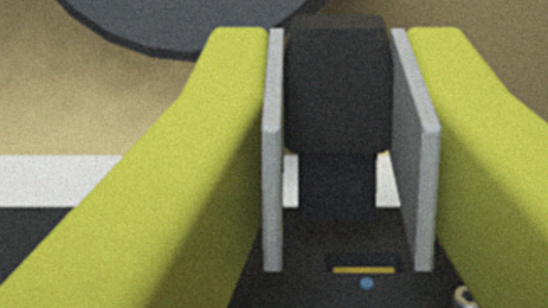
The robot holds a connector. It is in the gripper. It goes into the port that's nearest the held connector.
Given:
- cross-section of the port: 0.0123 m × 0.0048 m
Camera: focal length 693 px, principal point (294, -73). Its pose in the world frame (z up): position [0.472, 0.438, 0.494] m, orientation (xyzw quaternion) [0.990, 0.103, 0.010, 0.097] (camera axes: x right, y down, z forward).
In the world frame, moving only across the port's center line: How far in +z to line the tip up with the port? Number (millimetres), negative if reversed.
-1
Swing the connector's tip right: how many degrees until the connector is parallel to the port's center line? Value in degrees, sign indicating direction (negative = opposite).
0
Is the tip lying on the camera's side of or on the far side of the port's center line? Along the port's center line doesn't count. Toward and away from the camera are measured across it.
camera's side
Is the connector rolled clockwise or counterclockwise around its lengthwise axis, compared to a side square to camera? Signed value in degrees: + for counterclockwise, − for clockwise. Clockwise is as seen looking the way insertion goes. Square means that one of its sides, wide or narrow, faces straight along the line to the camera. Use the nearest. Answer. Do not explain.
+4
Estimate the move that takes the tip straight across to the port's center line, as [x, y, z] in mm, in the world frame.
[4.5, 0.9, -1.4]
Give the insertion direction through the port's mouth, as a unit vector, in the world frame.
[0.21, -0.98, 0.00]
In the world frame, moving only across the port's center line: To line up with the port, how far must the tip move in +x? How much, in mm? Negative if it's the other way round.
+4
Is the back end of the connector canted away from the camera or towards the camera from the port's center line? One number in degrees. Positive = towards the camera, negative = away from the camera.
0
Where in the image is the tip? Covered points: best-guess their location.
(336, 213)
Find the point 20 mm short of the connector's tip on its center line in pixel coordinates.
(337, 92)
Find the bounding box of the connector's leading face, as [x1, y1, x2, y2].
[297, 205, 376, 222]
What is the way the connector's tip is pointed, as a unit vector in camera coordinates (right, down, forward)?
[0.00, 0.98, 0.19]
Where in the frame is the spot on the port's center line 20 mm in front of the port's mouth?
(365, 146)
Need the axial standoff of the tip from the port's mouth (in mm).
10
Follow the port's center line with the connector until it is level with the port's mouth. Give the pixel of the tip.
(335, 268)
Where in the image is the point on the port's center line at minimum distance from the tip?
(364, 208)
